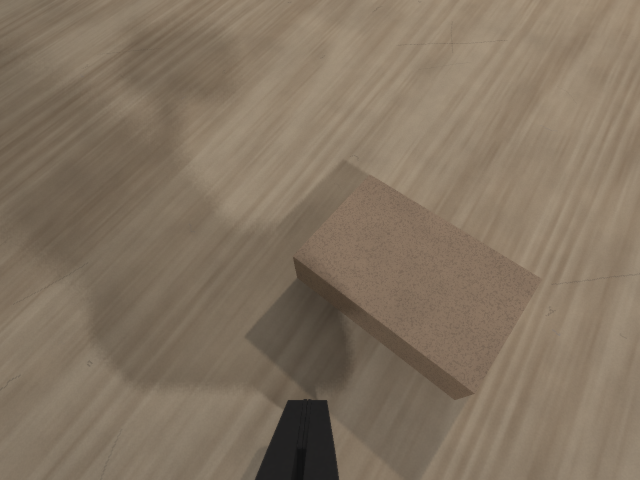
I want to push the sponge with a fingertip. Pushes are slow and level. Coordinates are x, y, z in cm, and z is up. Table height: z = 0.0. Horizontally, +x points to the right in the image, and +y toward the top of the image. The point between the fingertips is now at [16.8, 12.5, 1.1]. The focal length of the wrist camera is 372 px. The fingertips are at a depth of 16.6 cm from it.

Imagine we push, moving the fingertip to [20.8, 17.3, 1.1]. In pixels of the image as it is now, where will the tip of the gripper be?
[387, 308]

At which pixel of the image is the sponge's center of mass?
[409, 278]

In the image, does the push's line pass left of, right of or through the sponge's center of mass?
Through it

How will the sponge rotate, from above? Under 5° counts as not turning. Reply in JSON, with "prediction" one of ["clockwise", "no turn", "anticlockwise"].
{"prediction": "no turn"}

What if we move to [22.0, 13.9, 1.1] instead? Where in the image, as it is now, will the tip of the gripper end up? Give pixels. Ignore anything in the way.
[420, 379]
